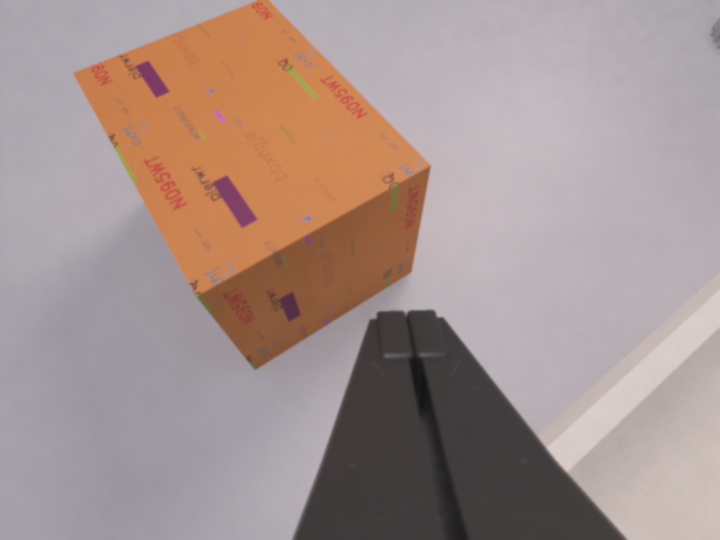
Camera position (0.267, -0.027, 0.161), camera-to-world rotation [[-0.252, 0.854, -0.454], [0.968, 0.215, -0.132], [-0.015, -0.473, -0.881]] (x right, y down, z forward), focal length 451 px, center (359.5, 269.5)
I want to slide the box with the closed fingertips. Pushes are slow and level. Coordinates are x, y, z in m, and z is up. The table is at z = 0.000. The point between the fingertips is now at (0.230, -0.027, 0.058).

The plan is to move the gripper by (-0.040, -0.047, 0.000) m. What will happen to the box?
It slides along with almost no turn.

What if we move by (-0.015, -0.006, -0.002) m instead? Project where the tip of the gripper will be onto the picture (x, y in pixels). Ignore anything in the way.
(395, 285)

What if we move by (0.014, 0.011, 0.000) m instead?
(440, 412)

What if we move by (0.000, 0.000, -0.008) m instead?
(403, 351)

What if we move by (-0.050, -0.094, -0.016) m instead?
(165, 158)
